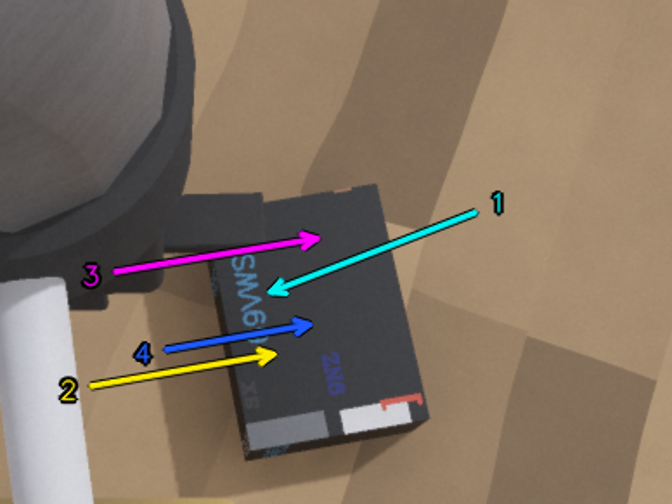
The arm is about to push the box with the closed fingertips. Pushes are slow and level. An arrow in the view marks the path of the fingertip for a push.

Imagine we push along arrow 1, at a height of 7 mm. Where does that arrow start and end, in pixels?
From (474, 212) to (270, 292)

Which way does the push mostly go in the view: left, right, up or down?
left

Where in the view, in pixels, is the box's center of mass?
(310, 323)

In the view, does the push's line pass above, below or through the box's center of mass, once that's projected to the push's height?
Above it

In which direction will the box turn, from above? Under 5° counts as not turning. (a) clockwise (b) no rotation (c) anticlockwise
c
